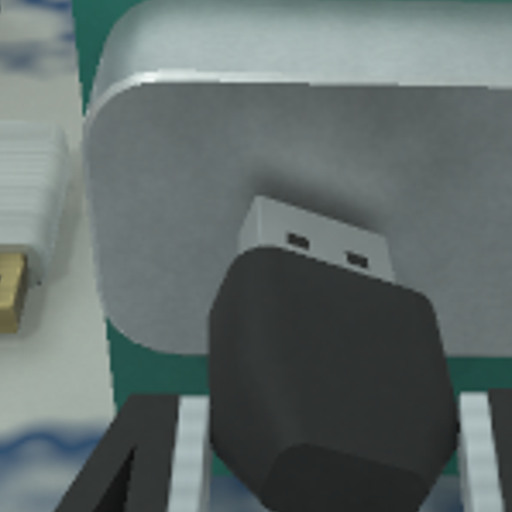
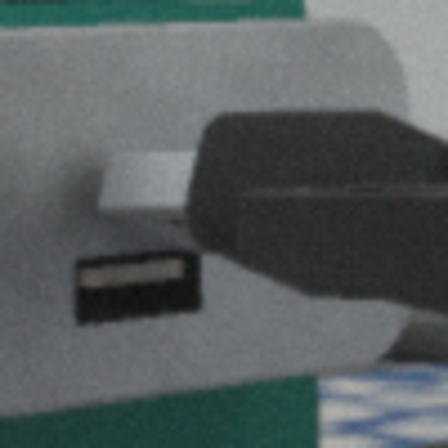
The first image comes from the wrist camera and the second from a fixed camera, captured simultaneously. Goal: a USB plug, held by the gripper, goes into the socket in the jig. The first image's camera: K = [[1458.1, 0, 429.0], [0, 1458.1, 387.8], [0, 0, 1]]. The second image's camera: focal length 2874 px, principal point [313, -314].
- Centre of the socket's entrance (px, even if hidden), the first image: [308, 282]
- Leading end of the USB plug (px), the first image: [312, 236]
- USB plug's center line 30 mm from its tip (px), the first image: [340, 464]
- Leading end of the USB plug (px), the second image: [157, 204]
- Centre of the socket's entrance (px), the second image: [139, 285]
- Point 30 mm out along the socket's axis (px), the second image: [407, 303]
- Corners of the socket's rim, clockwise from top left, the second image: [73, 258], [201, 246], [203, 311], [75, 327]
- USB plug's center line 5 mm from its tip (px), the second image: [202, 204]
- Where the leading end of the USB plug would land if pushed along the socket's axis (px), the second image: [141, 203]
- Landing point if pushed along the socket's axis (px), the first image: [312, 223]

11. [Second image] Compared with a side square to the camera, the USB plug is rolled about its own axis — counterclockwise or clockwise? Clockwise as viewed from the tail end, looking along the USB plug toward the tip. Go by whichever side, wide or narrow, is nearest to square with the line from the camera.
Clockwise

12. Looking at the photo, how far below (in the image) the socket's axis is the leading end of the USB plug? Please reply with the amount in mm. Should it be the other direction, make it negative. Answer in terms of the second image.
-6.2

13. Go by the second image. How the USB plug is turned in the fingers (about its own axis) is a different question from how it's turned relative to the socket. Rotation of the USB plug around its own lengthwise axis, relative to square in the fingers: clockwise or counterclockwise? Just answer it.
Clockwise

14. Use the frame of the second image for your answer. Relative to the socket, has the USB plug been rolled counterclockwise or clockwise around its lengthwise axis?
Clockwise

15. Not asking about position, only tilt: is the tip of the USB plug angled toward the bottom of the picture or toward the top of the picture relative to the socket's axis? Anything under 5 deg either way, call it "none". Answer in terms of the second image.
none
